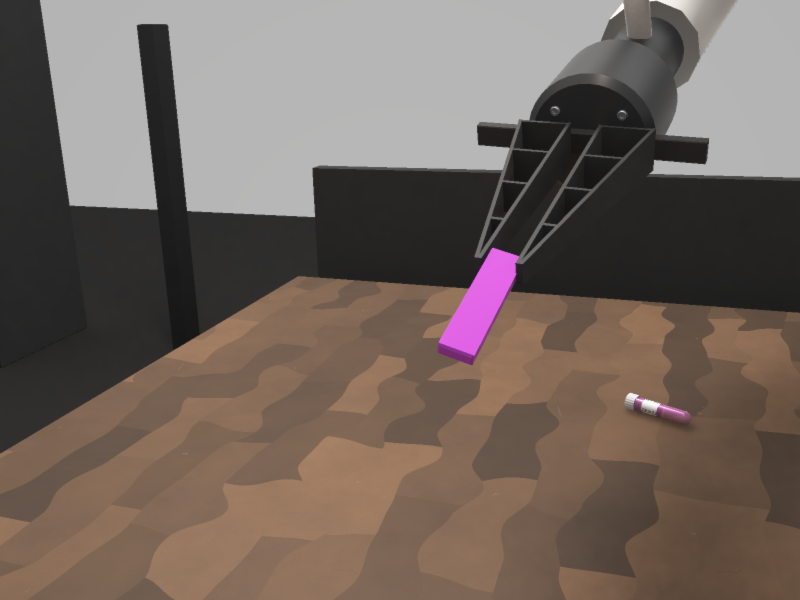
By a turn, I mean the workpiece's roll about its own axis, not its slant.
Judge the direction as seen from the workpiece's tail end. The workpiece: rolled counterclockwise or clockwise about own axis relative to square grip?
counterclockwise
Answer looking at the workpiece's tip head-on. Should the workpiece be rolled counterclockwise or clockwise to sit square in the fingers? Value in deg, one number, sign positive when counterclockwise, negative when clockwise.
14
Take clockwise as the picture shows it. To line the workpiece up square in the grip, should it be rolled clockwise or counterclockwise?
counterclockwise
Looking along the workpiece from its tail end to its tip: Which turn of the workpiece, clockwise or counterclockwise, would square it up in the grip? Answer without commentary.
clockwise
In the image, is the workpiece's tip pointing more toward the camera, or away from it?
toward
